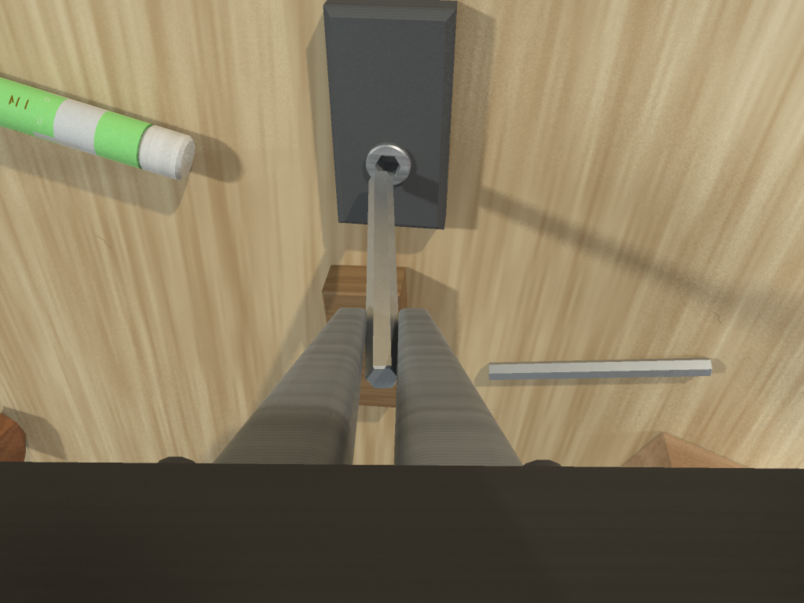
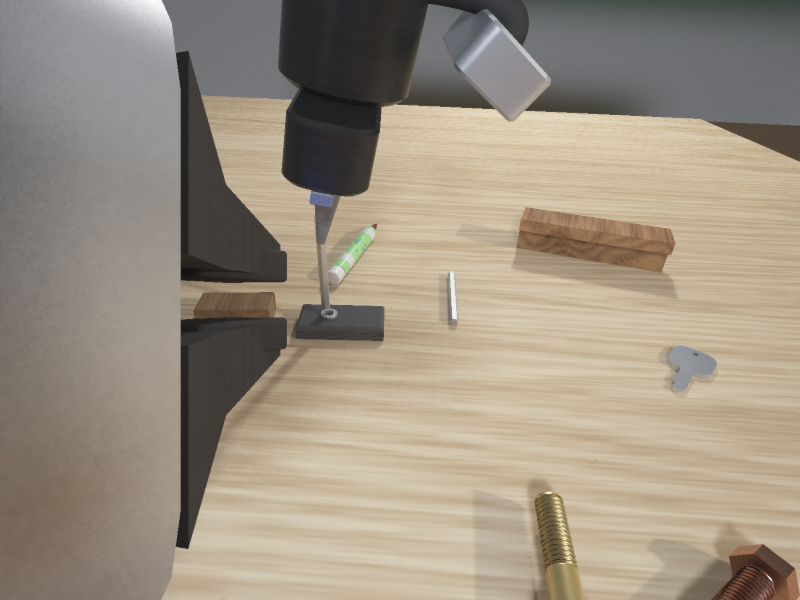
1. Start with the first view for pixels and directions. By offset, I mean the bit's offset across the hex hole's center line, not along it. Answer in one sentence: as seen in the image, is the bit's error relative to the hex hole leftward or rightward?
Its error is leftward.
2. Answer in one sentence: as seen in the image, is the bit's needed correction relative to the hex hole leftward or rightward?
Its needed correction is rightward.
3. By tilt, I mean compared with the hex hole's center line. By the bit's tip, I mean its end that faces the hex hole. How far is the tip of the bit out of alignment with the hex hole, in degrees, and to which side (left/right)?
8 degrees, left
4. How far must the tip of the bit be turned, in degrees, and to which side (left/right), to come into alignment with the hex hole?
8 degrees, right
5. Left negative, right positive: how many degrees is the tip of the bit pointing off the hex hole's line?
-8°
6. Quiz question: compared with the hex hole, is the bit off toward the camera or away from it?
Away from it
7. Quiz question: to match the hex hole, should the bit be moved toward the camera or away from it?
Toward it
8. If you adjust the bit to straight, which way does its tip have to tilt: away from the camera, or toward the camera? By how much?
Toward the camera, 3 degrees
